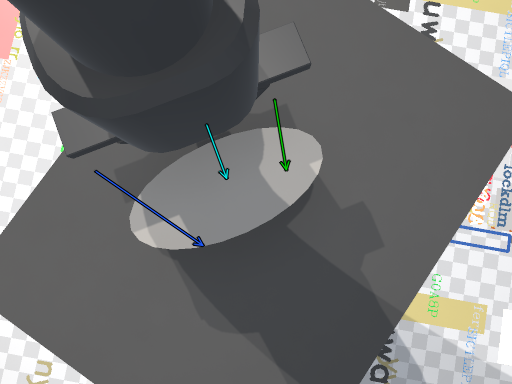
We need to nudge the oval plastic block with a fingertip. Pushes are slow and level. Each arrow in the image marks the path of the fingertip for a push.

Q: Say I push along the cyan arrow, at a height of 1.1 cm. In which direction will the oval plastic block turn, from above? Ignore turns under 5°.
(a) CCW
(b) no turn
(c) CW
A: b

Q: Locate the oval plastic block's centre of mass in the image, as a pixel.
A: [229, 190]
